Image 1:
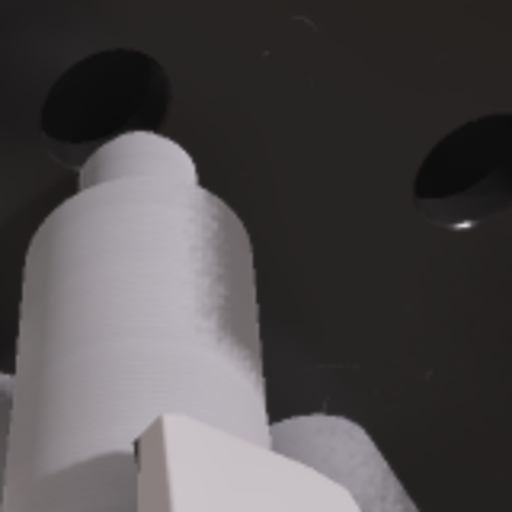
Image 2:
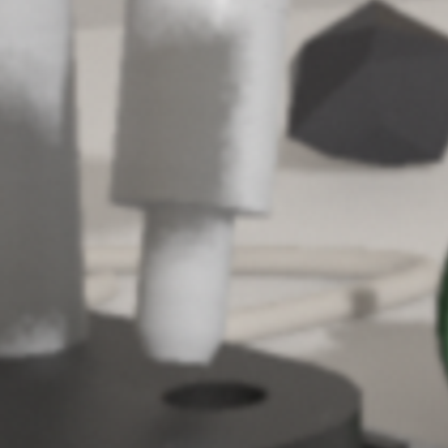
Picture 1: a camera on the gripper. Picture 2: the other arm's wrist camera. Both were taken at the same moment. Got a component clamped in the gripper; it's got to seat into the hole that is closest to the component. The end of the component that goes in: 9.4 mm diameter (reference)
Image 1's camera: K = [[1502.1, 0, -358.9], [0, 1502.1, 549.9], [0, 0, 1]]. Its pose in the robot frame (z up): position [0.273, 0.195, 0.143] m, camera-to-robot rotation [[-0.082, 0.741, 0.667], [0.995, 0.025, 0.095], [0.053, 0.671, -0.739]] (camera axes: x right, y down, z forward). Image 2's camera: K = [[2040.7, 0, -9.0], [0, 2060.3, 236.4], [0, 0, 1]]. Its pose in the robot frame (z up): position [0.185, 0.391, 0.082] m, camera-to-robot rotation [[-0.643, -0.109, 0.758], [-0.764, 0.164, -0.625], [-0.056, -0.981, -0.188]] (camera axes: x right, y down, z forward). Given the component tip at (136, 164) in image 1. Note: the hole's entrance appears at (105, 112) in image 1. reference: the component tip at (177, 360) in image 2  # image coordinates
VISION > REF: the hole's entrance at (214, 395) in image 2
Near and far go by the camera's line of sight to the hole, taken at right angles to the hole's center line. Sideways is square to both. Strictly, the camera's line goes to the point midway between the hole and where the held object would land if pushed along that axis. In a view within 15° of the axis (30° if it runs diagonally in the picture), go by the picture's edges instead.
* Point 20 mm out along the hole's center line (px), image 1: (180, 233)
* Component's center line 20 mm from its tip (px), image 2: (193, 164)
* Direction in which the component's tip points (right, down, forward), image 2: [-0.09, 0.99, -0.06]
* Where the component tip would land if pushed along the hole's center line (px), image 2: (178, 396)
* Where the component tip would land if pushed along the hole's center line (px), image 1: (123, 144)

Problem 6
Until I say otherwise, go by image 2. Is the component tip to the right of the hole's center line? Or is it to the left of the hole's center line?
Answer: Left

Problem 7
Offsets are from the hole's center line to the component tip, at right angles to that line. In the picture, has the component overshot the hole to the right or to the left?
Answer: It has overshot to the left.

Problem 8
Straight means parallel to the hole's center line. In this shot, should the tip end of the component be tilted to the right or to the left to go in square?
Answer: It should be tilted to the right.

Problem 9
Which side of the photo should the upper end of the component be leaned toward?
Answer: The left.

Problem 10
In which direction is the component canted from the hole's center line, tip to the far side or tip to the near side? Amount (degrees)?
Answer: Near side, 15 degrees

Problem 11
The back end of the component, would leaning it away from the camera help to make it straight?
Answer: No
